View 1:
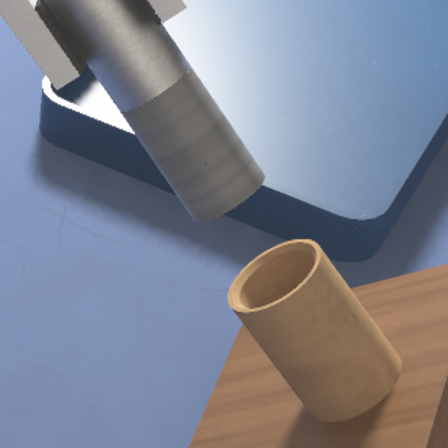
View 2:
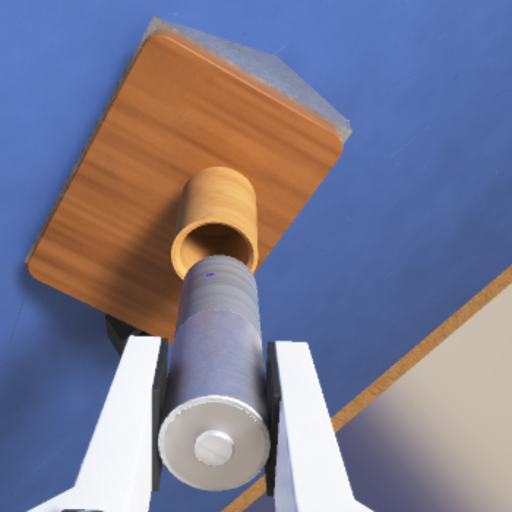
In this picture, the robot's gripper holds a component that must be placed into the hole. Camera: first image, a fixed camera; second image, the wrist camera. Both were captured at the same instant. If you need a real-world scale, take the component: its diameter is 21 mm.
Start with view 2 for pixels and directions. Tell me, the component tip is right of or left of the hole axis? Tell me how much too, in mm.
right, 2.0 mm

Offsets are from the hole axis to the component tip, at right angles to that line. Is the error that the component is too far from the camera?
No

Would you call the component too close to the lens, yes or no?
Yes

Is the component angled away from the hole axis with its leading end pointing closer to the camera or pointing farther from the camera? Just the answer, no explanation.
farther

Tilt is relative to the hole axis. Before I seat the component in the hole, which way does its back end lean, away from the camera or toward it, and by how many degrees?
Toward the camera, by 10 degrees.

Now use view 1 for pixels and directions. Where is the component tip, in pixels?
(229, 198)

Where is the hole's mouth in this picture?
(273, 275)

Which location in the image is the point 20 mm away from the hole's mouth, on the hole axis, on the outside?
(230, 216)

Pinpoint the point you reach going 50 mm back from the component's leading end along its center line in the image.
(118, 35)

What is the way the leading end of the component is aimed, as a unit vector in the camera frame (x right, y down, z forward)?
[0.57, 0.82, 0.07]

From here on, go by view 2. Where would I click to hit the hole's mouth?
(214, 256)

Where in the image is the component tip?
(219, 289)

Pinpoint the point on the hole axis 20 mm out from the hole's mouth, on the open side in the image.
(211, 292)

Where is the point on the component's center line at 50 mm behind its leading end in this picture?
(216, 387)

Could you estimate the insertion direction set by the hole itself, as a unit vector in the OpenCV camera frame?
[0.05, -0.47, 0.88]

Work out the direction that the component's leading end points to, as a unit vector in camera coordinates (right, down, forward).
[0.03, -0.32, 0.95]

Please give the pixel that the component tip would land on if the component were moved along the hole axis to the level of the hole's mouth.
(221, 248)

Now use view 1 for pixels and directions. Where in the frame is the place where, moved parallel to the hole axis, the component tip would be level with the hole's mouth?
(279, 265)
